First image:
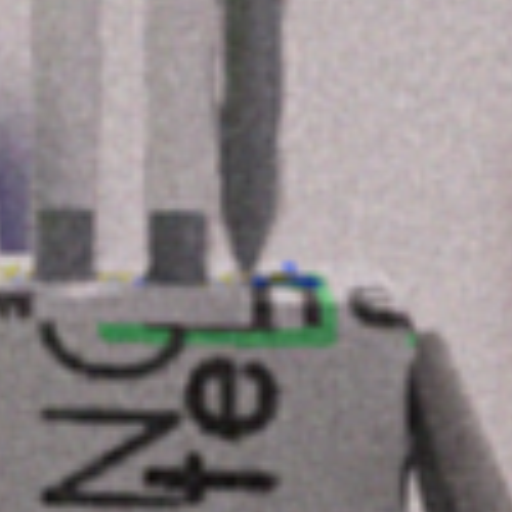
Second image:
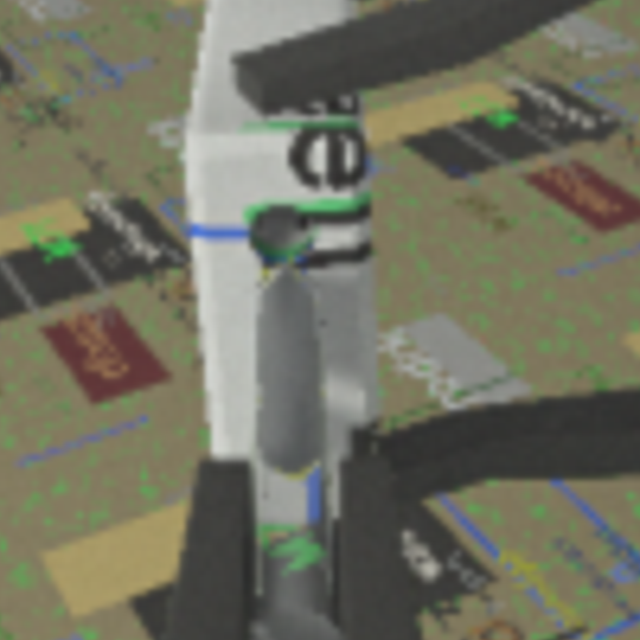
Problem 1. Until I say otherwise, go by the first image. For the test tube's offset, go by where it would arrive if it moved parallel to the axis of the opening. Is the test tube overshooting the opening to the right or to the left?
left
